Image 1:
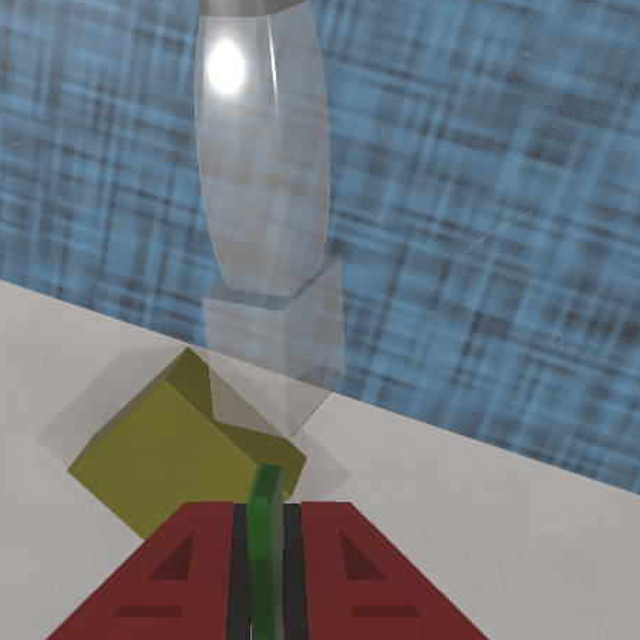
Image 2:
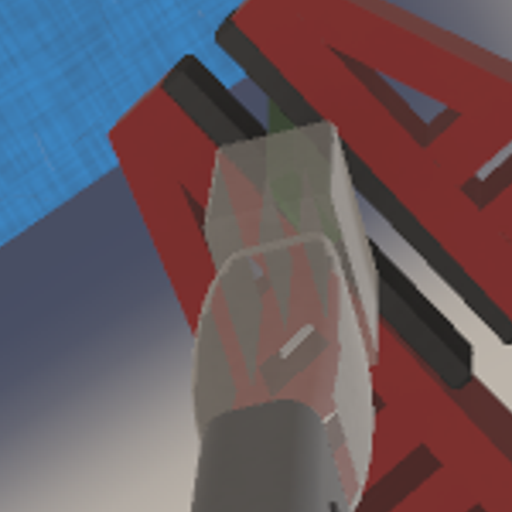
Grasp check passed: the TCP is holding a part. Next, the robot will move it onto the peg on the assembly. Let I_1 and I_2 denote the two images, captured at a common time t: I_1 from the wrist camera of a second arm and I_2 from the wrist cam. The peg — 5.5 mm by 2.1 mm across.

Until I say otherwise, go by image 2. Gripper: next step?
Turn the part 18° anticlockwise, as seen from its rear end. Move the part 3 mm further from the camera. Then guide it straight on.
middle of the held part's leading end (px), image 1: (281, 398)
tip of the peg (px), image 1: (264, 480)
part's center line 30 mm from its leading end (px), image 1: (257, 34)
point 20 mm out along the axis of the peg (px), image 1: (256, 264)
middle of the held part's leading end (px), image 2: (298, 213)
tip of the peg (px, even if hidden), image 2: (304, 215)
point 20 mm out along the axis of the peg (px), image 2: (304, 353)
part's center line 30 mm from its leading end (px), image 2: (277, 461)
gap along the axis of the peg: 7 mm
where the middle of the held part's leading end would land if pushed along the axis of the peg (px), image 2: (298, 173)
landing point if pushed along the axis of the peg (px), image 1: (283, 463)
